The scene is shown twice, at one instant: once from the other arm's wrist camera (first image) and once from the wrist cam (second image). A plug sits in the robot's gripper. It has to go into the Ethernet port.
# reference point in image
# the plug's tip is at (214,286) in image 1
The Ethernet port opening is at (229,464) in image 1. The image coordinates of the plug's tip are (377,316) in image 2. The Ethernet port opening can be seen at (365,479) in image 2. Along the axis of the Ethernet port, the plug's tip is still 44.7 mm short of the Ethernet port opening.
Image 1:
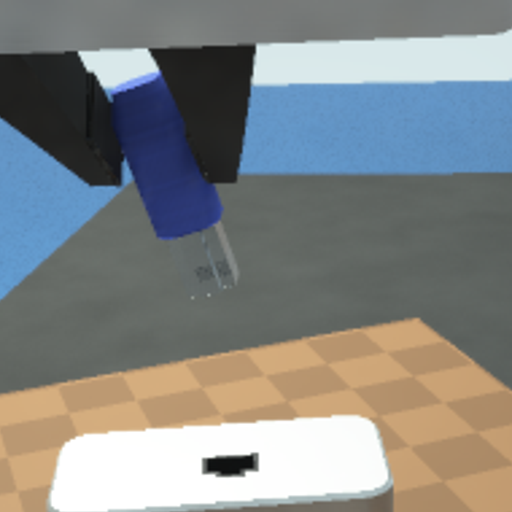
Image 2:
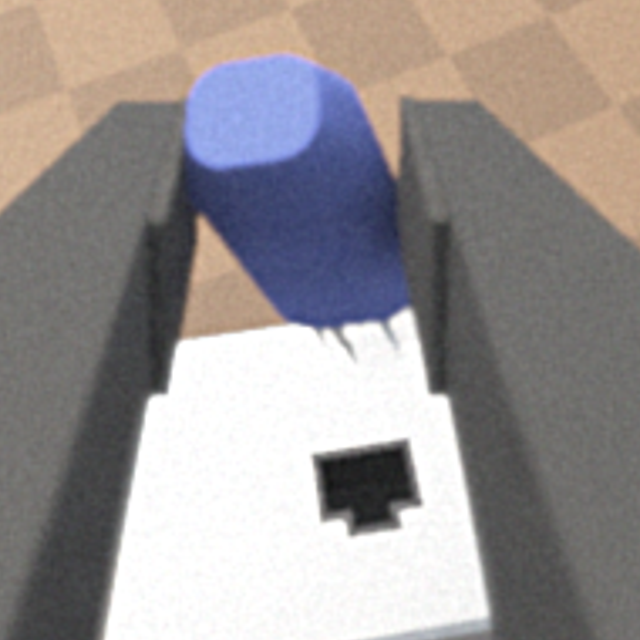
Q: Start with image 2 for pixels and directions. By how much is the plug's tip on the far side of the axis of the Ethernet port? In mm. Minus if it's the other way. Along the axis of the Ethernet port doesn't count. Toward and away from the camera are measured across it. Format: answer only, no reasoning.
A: 3

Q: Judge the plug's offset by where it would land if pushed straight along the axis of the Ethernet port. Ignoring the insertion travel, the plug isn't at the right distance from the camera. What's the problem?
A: It's too far from the camera.

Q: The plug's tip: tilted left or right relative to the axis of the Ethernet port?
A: right

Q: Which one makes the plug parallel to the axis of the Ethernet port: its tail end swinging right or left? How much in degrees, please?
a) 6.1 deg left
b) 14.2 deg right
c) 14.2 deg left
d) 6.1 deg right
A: b

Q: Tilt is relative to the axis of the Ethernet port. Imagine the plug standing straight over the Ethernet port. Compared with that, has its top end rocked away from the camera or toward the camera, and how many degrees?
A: Toward the camera, 6.0 degrees.

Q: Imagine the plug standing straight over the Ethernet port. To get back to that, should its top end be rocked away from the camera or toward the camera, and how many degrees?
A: Away from the camera, 6.0 degrees.

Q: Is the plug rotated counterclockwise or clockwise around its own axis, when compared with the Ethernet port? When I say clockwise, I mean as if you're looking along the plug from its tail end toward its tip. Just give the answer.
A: clockwise
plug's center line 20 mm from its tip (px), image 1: (183,203)
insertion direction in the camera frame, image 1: [0.05, 0.85, 0.52]
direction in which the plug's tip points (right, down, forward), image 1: [0.31, 0.79, 0.53]
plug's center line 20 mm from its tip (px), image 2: (333,243)
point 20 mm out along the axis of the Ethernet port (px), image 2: (372,427)
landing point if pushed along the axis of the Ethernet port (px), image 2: (361,453)
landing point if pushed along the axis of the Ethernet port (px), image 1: (229,457)
